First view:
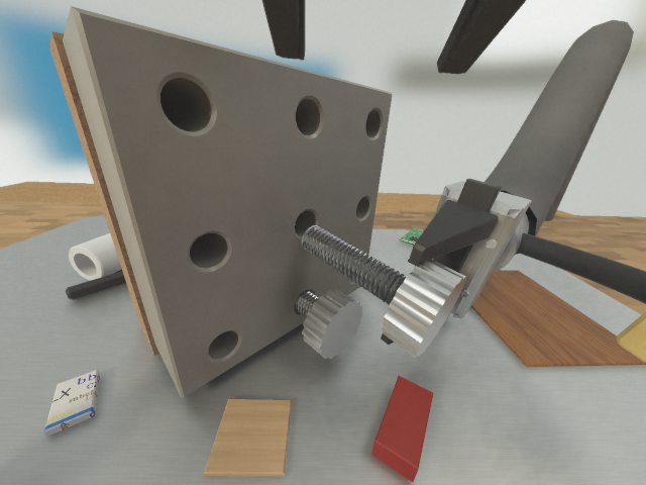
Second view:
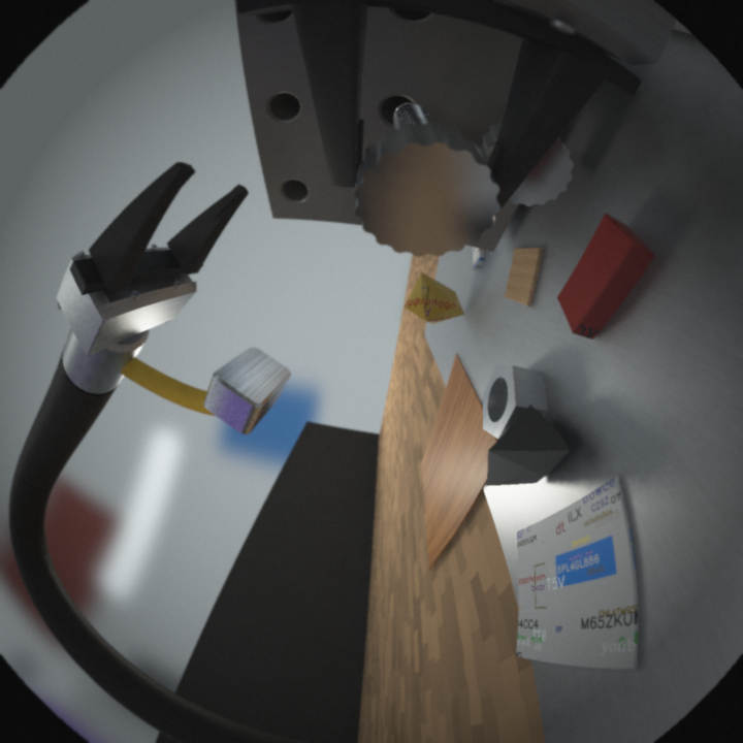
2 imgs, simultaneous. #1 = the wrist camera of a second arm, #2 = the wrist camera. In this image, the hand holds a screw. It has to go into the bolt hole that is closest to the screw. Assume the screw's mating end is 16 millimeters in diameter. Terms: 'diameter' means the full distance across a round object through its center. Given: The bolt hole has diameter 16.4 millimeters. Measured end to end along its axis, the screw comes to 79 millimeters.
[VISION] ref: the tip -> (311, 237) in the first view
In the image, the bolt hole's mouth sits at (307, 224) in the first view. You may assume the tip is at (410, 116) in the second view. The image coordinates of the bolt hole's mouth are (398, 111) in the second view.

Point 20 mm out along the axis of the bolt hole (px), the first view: (332, 235)
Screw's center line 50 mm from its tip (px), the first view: (382, 281)
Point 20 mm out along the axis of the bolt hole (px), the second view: (394, 123)
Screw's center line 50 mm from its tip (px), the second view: (419, 160)
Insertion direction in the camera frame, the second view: [0.15, -0.92, 0.37]
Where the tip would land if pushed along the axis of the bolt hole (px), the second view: (411, 114)
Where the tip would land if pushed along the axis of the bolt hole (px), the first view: (306, 234)
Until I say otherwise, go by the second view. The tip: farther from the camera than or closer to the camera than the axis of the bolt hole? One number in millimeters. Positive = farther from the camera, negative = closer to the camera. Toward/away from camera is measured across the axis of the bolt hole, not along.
0.0
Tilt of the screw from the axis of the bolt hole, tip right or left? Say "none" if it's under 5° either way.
Left
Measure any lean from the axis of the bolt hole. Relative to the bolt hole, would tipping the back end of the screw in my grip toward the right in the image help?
No
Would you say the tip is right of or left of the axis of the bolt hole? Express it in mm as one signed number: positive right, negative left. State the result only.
6.3
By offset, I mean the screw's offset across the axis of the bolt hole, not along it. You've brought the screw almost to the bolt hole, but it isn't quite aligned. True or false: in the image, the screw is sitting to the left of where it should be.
False
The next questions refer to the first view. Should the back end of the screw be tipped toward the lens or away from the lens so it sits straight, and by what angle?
Toward the lens, 3°
